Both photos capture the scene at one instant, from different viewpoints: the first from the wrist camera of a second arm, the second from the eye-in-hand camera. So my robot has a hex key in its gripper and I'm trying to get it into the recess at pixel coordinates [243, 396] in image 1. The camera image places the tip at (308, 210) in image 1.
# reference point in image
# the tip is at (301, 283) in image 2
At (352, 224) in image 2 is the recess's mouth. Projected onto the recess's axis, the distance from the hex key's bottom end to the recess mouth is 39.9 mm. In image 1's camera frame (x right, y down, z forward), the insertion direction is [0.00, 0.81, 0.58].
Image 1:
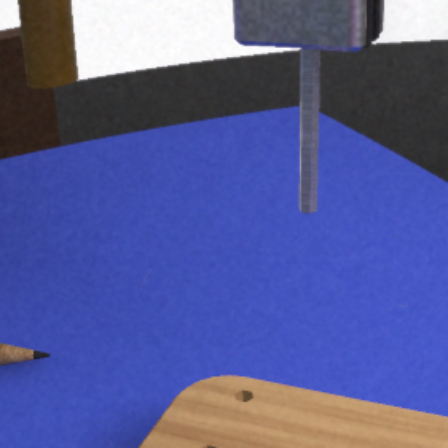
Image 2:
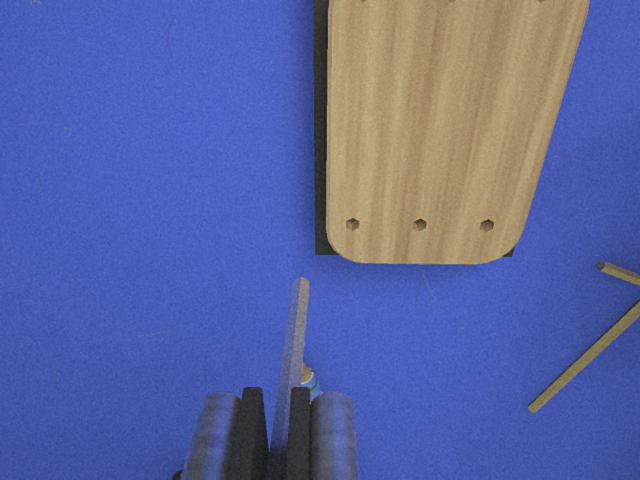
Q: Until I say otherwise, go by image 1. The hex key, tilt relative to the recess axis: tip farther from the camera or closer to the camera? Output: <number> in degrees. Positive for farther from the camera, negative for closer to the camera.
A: -1

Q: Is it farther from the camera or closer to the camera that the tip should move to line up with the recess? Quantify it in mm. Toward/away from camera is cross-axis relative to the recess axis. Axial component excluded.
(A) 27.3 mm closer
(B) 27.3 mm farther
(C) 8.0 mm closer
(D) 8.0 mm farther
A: C

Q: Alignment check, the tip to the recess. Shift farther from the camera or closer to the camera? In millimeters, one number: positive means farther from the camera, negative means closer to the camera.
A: -8.0

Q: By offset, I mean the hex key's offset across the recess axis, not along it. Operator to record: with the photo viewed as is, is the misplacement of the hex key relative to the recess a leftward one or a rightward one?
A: Rightward
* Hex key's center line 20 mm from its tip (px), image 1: (309, 114)
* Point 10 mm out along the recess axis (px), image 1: (241, 358)
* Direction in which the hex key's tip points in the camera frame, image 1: [-0.01, 0.82, 0.57]
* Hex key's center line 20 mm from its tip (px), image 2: (292, 359)
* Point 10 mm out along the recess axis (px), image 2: (354, 243)
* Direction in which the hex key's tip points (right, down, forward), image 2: [0.04, -0.55, 0.83]
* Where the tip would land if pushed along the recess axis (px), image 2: (309, 192)
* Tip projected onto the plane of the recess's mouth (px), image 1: (307, 372)
